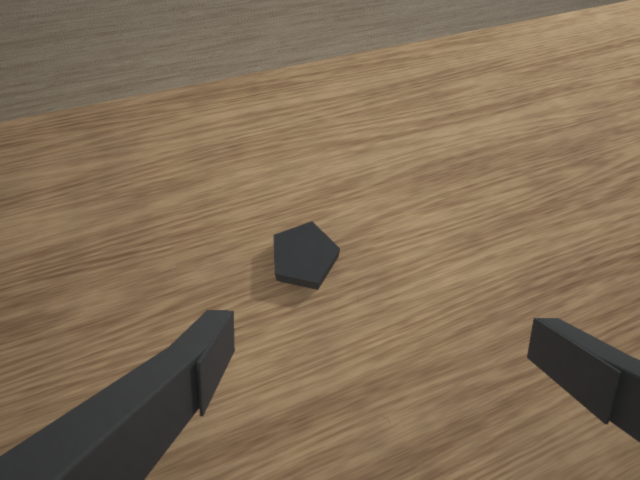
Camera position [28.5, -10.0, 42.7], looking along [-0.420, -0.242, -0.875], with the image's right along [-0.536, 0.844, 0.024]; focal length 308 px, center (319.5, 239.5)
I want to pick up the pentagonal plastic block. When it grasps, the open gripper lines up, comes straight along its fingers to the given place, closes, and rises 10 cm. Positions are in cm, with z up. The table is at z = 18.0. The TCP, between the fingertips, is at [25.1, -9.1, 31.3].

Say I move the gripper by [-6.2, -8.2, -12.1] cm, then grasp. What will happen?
It's held firmly, and lifts cleanly.

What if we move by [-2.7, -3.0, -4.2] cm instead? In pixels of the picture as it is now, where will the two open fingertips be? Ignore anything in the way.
[240, 274] and [438, 279]

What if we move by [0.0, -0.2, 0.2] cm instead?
[229, 327] and [529, 334]

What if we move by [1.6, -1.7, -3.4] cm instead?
[197, 357] and [435, 363]

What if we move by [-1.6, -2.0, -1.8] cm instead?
[231, 285] and [469, 291]

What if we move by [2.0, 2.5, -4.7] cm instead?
[273, 423] and [510, 428]

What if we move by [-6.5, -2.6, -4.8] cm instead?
[289, 233] and [465, 238]

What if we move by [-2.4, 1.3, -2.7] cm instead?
[303, 314] and [534, 319]

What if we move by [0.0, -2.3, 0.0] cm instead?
[187, 297] and [469, 304]
